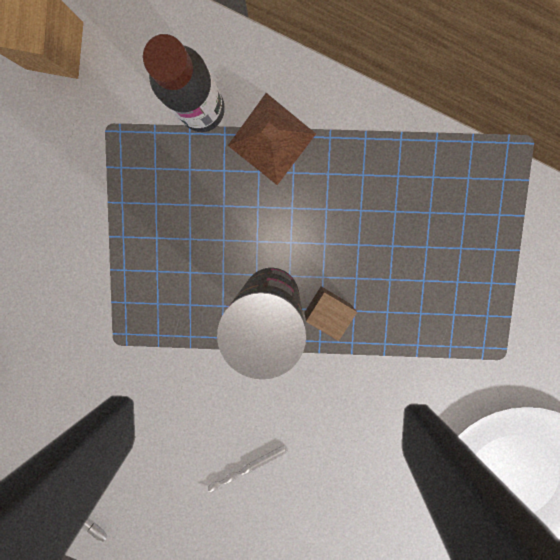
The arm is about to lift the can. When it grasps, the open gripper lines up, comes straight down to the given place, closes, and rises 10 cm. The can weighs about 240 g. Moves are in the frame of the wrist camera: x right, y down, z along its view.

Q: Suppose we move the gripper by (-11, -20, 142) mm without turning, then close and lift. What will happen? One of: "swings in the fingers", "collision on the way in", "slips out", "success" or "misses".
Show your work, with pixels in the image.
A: Open fingertips: (202, 309) and (314, 311)
Their height above the table: 105 mm
Way in: clear.
The fingers overlap it by 29 mm from their tips.
Width at the pads: 53 mm
Once gripped, the pads press on it about 5° from head-on.
Weight: about 240 g
Center of mass: (267, 311), 10 mm horizontally from the middle of where it's gripped
The pads can hold that.
Answer: success
